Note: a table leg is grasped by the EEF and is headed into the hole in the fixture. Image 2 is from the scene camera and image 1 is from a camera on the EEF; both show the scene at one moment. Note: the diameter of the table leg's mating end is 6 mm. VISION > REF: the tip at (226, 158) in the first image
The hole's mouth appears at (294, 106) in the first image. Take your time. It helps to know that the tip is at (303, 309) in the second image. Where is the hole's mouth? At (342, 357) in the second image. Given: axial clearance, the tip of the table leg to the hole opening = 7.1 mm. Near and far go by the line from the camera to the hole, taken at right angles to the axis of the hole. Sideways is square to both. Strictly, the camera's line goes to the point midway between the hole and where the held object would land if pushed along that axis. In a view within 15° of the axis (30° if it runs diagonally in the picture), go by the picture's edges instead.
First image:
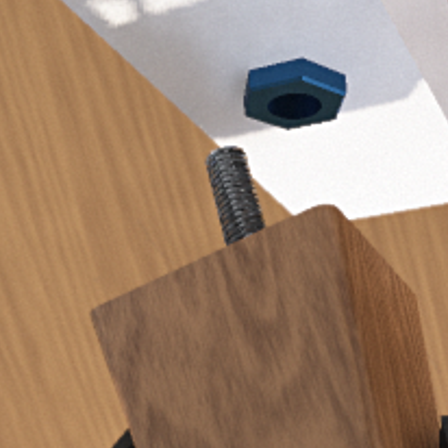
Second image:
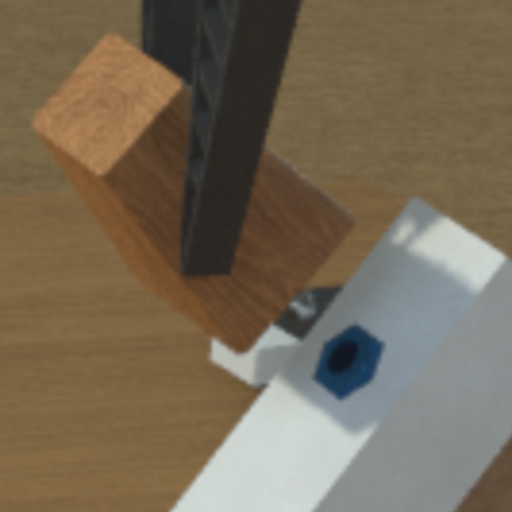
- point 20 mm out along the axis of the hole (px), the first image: (299, 241)
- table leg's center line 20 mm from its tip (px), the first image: (257, 281)
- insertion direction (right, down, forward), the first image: [-0.03, -0.96, 0.28]
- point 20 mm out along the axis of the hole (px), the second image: (272, 303)
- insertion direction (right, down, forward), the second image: [0.55, 0.50, 0.67]
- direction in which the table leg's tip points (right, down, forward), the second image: [0.32, 0.47, 0.82]
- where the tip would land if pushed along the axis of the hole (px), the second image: (327, 327)
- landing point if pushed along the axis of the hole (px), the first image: (225, 111)
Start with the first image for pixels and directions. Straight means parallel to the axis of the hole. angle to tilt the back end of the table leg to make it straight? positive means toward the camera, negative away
-11.1°
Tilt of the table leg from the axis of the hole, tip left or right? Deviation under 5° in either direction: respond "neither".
left
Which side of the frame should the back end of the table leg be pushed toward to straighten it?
Left
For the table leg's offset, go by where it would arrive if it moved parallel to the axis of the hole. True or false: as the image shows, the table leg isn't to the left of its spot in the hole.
False
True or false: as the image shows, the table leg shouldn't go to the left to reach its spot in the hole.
True
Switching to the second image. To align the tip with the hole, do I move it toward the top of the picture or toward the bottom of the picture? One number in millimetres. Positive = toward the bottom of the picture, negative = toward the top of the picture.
2.7
